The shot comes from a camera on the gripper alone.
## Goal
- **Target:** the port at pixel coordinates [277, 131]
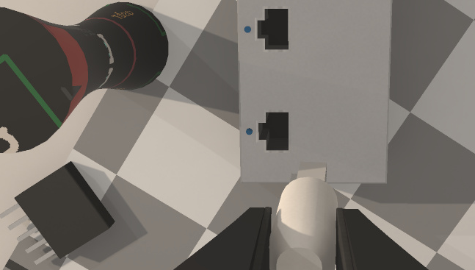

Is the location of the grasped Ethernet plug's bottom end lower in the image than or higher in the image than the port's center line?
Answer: lower

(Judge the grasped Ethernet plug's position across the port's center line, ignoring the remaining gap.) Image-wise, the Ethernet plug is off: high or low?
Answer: Low

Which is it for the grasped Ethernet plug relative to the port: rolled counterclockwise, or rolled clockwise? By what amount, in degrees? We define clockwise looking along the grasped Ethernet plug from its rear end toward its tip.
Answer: 1° clockwise

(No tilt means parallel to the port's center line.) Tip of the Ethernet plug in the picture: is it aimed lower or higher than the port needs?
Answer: higher

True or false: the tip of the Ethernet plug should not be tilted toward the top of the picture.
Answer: True

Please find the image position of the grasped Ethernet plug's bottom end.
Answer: [313, 183]

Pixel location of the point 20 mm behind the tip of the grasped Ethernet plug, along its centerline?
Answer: [307, 219]

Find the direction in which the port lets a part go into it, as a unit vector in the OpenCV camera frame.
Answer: [0.01, -0.18, 0.98]

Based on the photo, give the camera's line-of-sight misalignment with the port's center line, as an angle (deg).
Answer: 14

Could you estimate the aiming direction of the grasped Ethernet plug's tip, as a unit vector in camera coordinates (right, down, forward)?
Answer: [0.09, -0.26, 0.96]

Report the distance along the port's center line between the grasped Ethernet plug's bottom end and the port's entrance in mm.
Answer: Hard to tell from nearly end-on: about 23 to 41 mm. A side view would settle it.

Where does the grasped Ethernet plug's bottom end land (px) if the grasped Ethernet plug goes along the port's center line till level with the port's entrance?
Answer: [312, 153]
